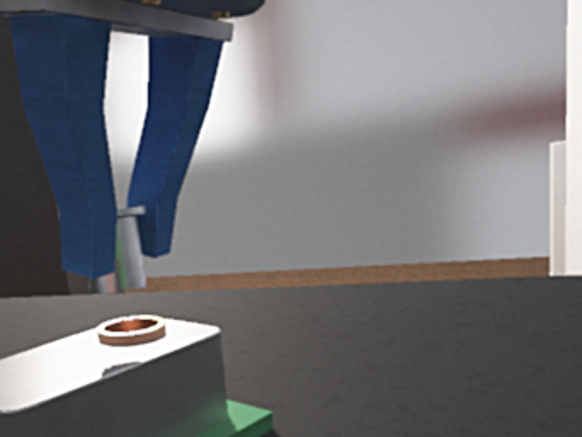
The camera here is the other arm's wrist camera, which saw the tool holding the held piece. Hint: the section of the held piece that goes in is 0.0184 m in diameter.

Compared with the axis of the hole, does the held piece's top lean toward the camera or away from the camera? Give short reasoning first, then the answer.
If it were straight, the held piece would be seen about 80° from end-on
It's seen about 85° from end-on
Its top leans 85 - 80 = 5° away from the camera, so its lower end points toward the camera
=> Away
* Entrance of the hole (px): (130, 325)
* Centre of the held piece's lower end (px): (118, 289)
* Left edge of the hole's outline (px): (102, 328)
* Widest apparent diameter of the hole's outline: 57 px
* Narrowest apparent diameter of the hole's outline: 14 px
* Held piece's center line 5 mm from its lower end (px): (115, 274)
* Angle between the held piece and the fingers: 18 deg
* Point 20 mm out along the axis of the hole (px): (123, 266)
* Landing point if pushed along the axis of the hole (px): (123, 330)
